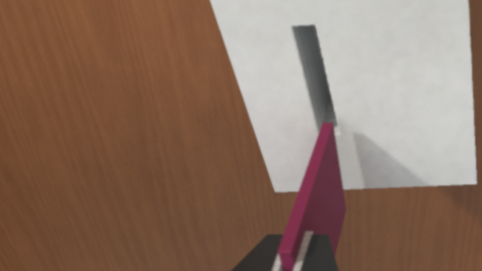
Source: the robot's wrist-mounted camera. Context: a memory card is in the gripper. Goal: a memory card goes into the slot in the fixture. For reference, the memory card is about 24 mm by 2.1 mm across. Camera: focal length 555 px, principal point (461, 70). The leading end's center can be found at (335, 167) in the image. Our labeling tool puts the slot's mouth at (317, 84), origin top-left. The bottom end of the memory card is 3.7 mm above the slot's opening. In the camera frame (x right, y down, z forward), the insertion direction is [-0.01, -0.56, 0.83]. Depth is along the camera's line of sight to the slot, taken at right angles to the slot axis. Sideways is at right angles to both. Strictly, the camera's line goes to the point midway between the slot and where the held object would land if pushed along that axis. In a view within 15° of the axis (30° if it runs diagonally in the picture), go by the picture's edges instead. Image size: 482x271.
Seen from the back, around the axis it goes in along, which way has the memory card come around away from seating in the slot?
Clockwise
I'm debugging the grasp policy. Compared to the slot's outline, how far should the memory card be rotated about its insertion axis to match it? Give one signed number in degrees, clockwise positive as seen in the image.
-2.8°
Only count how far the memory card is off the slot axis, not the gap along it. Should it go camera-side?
Yes.
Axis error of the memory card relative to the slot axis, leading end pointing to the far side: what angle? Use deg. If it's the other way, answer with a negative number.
2.1
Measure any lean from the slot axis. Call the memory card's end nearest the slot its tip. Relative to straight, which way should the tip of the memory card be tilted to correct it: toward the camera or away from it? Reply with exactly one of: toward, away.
toward
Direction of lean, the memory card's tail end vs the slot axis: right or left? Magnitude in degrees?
left, 1.3°
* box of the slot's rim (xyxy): [291, 25, 339, 135]
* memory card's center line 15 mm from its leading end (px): (319, 222)
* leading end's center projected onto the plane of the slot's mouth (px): (338, 155)
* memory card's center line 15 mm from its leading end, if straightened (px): (321, 224)
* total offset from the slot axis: 19 mm
